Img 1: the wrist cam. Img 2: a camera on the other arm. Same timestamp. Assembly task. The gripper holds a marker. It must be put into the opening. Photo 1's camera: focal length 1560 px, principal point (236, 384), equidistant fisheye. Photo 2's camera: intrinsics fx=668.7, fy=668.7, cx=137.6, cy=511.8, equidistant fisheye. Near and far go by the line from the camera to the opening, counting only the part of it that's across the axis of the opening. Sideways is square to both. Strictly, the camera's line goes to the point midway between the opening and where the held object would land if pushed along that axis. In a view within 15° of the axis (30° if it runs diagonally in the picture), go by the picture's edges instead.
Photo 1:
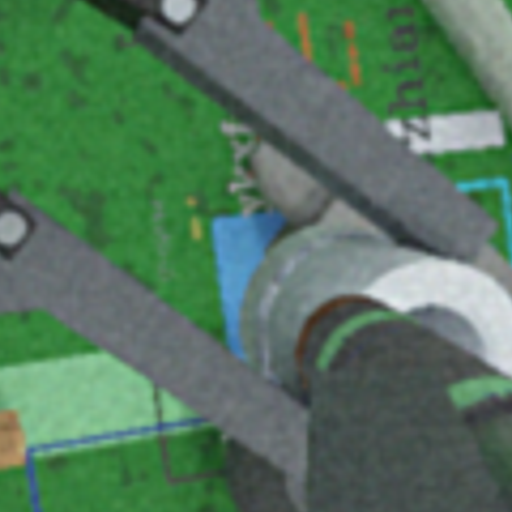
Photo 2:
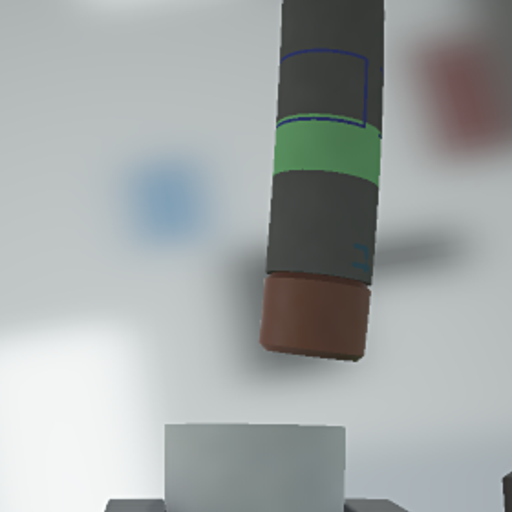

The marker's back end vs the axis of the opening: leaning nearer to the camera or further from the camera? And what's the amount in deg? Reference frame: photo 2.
Nearer, 9°
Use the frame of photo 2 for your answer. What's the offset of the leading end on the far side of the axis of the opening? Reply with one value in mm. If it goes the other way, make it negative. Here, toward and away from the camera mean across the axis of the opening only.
-13
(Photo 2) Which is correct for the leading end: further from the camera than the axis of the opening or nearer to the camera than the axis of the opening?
Nearer
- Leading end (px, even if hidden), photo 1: (353, 351)
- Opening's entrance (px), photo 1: (432, 367)
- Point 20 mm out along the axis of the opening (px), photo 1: (485, 393)
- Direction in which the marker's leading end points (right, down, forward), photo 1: [-0.06, -0.14, 0.99]
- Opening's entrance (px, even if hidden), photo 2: (255, 425)
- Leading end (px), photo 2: (311, 355)
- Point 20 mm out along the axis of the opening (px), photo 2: (254, 308)
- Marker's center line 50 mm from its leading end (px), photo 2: (332, 43)
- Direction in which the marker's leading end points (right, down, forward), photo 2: [-0.08, 0.96, 0.28]
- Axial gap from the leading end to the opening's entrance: 10 mm
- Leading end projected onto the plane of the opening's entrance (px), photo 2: (311, 424)
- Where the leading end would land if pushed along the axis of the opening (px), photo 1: (330, 339)
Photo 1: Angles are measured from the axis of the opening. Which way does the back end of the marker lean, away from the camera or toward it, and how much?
Toward the camera, 10 degrees.
